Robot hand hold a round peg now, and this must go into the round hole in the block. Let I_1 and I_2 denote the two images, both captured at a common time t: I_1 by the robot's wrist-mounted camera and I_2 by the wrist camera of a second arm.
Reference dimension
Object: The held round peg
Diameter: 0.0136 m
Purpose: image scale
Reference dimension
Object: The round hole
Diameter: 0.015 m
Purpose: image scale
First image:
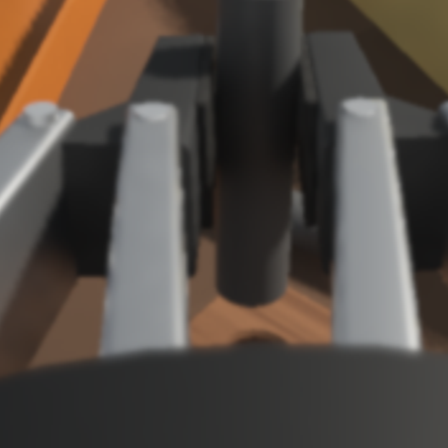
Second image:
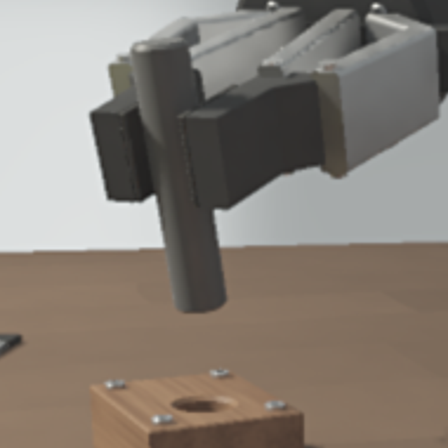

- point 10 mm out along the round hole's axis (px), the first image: [252, 334]
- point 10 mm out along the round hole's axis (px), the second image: [203, 366]
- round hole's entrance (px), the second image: [204, 403]

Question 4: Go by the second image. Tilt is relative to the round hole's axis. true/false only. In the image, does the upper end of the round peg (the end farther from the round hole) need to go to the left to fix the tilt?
false

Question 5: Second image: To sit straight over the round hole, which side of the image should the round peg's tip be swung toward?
Left
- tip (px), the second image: [201, 306]
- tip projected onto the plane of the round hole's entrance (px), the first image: [253, 361]
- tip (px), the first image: [251, 287]

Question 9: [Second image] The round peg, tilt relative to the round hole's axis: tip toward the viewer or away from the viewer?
away
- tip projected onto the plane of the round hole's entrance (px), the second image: [204, 403]
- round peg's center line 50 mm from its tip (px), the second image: [168, 104]
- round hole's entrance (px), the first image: [253, 361]
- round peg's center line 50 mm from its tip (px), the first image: [258, 54]
